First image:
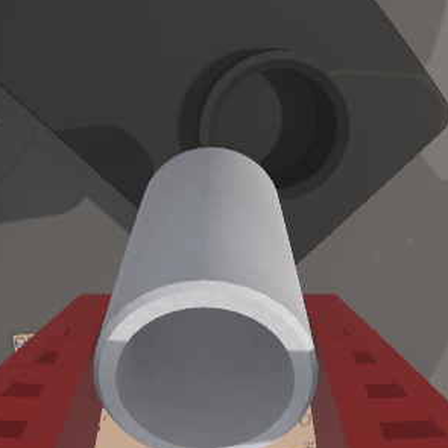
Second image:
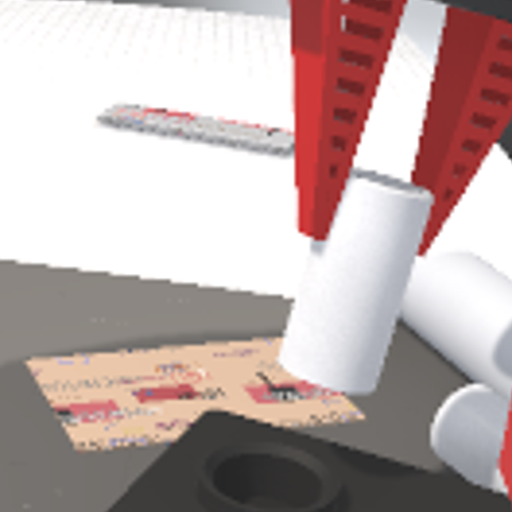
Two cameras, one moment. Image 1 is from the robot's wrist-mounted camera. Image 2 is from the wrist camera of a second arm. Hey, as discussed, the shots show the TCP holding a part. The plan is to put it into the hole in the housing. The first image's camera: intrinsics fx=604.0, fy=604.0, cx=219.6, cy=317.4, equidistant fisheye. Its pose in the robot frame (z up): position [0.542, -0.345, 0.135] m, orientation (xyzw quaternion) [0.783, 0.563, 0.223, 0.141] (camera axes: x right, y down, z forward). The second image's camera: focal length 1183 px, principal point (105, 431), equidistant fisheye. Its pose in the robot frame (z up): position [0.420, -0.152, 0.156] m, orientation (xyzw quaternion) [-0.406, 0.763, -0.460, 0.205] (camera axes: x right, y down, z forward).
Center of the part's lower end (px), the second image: (326, 372)
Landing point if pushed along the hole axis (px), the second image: (314, 442)
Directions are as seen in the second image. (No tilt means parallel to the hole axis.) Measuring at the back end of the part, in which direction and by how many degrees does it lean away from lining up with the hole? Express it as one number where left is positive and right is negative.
-8°
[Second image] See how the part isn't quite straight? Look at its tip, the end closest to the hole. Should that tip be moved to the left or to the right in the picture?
Right
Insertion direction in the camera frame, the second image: [-0.06, 0.87, 0.49]
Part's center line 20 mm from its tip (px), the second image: (351, 290)
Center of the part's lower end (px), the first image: (210, 213)
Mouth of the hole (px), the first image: (281, 131)
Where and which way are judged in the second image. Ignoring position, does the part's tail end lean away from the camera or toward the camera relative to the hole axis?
Away
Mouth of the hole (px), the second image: (269, 474)
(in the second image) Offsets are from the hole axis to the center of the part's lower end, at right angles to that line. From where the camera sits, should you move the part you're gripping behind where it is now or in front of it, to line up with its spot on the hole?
In front
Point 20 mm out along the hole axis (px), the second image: (281, 394)
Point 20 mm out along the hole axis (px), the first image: (315, 155)
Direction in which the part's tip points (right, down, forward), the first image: [0.00, -0.53, 0.85]
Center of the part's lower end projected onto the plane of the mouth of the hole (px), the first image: (194, 184)
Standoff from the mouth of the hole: 18 mm
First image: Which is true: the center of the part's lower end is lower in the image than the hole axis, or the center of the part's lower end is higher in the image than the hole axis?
Lower
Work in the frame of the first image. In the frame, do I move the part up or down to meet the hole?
up
